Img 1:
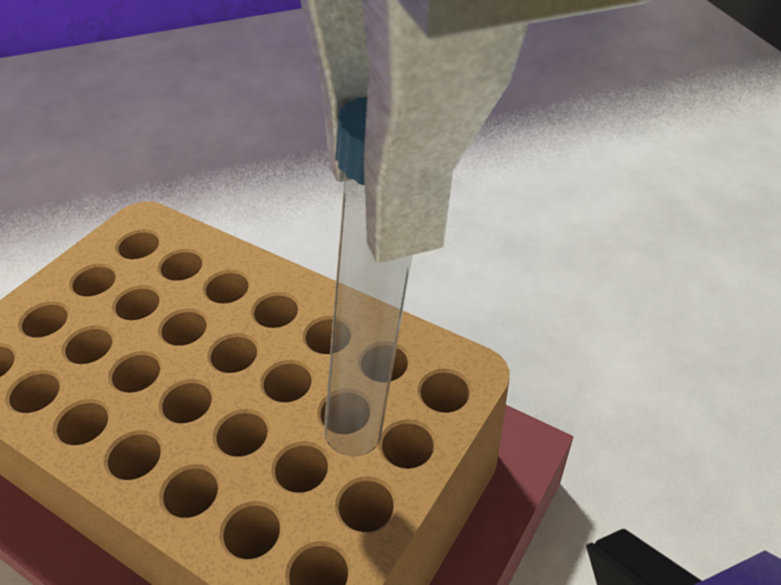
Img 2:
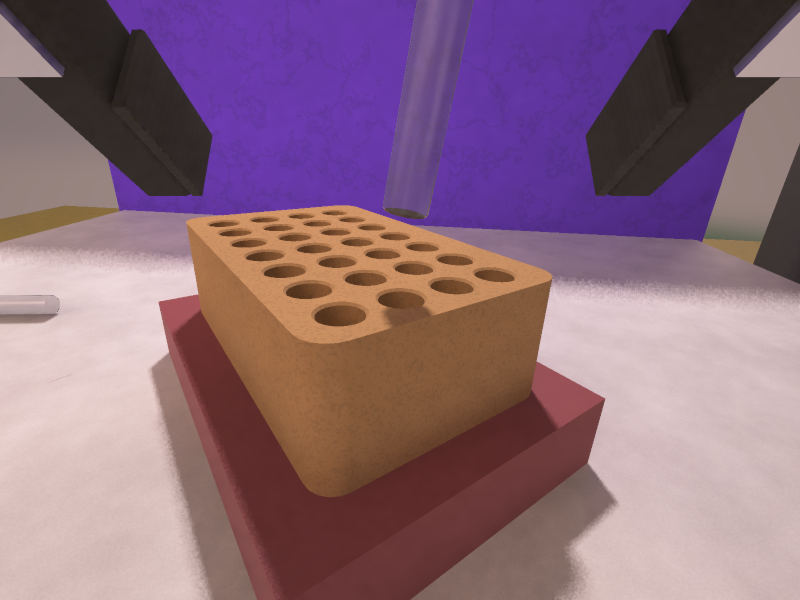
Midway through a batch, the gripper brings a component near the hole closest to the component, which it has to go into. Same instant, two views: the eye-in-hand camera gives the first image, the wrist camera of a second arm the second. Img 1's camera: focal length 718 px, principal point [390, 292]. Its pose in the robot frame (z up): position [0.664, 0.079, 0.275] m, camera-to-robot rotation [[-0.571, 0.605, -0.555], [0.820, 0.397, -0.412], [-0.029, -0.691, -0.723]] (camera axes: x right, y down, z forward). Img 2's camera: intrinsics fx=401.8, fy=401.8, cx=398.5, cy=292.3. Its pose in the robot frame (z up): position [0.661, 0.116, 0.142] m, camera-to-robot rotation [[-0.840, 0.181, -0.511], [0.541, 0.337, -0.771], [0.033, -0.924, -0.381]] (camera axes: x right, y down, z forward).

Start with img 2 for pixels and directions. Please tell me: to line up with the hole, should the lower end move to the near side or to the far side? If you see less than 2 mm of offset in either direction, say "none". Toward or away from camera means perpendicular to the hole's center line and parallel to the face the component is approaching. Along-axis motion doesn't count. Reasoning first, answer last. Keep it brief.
Img 2: lower end at [405, 213], hole at [401, 297]
Img 1: lower end at [352, 433], hole at [366, 504]
Let g be the gap along the axis, d the offset away from img 2's camera, and s the offset to the right in img 2
s ≈ 0.1 mm
In img 2 it looks 26.9 mm out along the axis: 0.92 g + 0.39 d = 26.9
In img 1 it looks 17.6 mm out along the axis: 0.46 g + 0.86 d + 0.21 s = 17.6
Solving: g = 26.6 mm, d = 6.2 mm
Final answer: Near side
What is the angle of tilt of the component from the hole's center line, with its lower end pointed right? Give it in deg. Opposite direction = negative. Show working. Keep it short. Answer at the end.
Lower end at [405, 213]
50 mm back along its center line: [439, 31]
If it were straight, that would be at [412, 28]
The difference has a component of 27.4 px right
At about 3.69 px/mm, that's 27.4 / 3.69 = 7.4 mm
Its tail end leans asin(7.4 / 50) = 9° that way, so its lower end points left
Final answer: -9
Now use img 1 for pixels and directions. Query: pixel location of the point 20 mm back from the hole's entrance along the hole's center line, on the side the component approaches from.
[361, 467]
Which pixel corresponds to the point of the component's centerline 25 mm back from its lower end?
[360, 370]
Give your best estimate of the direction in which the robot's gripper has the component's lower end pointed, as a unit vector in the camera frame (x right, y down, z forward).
[-0.11, 0.72, 0.68]
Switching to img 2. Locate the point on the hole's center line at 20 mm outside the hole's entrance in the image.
[403, 238]
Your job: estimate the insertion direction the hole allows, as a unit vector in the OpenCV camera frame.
[-0.03, 0.92, 0.38]
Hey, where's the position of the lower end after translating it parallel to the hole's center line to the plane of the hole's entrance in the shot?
[402, 290]
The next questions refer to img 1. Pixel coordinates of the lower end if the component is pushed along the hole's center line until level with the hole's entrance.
[358, 485]
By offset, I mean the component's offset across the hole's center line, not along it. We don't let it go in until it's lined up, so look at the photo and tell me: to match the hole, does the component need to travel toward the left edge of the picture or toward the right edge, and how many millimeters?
Toward the right edge, 1.3 mm
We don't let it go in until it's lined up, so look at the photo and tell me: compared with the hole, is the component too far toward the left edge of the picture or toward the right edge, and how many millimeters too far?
Toward the left edge, 1.3 mm
